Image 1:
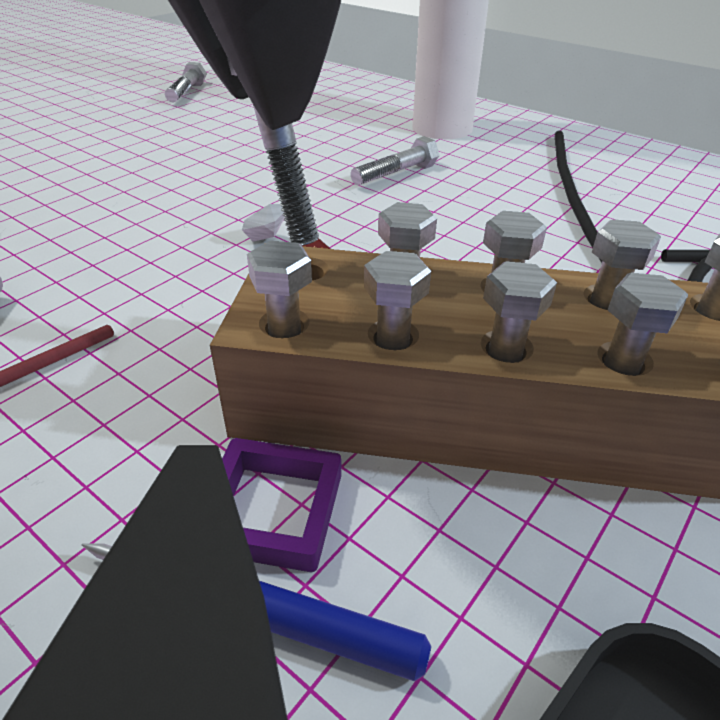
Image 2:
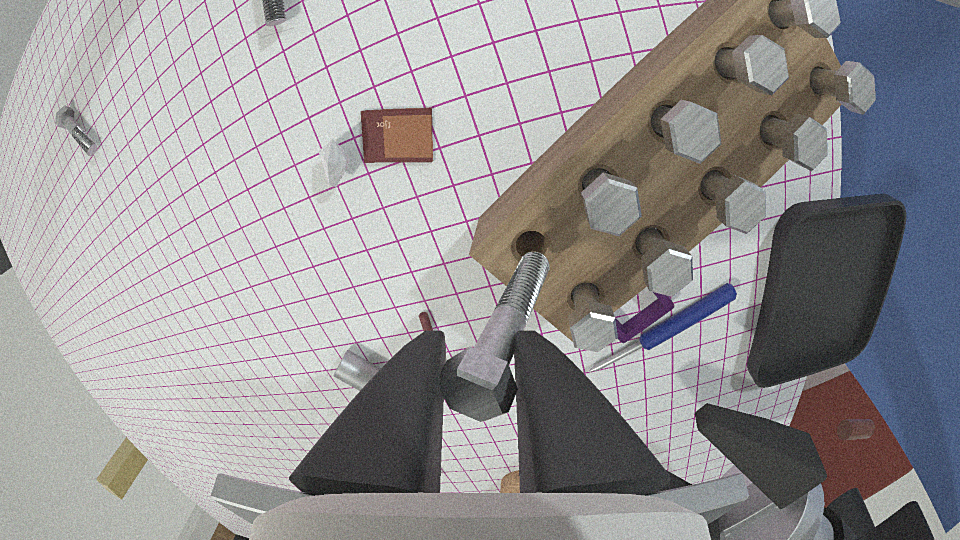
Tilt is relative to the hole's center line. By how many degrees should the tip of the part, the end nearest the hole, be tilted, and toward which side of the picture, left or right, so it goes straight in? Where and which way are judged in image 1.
11° to the left
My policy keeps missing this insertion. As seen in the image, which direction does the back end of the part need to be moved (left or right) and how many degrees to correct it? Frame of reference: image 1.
Right, 11 degrees
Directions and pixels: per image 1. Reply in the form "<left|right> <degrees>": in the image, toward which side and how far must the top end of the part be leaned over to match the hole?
right 11
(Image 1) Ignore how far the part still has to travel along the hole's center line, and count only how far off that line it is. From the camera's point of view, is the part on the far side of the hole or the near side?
The near side
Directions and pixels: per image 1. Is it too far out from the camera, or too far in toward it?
Too far in toward the camera, 1.2 mm.
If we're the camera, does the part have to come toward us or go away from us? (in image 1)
away from us
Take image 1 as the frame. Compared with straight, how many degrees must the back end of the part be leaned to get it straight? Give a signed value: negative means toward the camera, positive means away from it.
-11°
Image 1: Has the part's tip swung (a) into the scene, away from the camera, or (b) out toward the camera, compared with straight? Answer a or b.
b
